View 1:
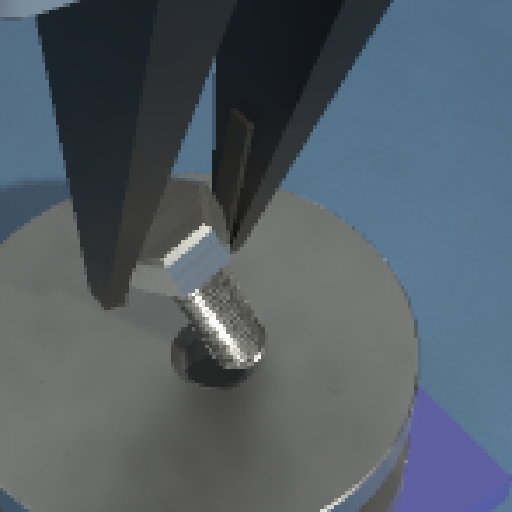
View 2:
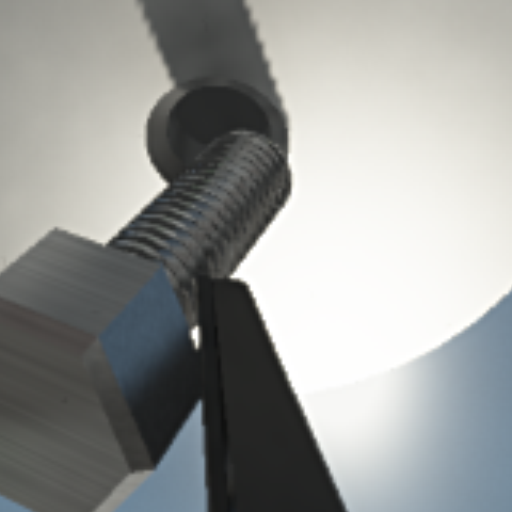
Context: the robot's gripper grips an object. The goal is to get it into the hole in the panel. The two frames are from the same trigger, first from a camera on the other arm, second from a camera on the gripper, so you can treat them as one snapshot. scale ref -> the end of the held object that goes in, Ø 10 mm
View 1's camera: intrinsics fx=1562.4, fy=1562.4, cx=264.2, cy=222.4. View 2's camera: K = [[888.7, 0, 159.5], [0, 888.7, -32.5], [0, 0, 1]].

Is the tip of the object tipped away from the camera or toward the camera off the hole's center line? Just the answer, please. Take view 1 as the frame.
Away

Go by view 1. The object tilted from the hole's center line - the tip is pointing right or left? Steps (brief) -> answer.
Tip at (240,345)
30 mm back along its center line: (180,251)
If it were straight, that would be at (241,227)
The difference has a component of 60.7 px left
At about 6.49 px/mm, that's 60.7 / 6.49 = 9.4 mm
Its back end leans asin(9.4 / 30) = 18° that way, so its tip points right
So: Right

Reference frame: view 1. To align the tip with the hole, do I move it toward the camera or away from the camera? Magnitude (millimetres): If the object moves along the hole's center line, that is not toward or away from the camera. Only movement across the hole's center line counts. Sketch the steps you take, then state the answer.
View 1: tip at (240,345), hole at (215,353)
View 2: tip at (249,172), hole at (216,142)
Let g be the gap along the axis, d the offset away from view 1's camera, and s the offset to the right in view 1
s ≈ 4.3 mm
In view 1 it looks 1.2 mm out along the axis: 0.6 g + 0.8 d - 0.01 s = 1.2
In view 2 it looks 2.4 mm out along the axis: 0.52 g - 0.74 d + 0.43 s = 2.4
Solving: g = 1.6 mm, d = 0.4 mm
So: Toward, 0.4 mm
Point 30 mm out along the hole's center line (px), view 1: (213,236)
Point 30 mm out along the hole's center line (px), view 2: (180,352)
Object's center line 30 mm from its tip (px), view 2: (103,336)
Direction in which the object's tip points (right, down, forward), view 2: [0.45, -0.21, 0.87]
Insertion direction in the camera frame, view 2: [0.15, -0.34, 0.93]
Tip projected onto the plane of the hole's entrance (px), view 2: (250,164)
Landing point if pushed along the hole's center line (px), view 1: (240,351)
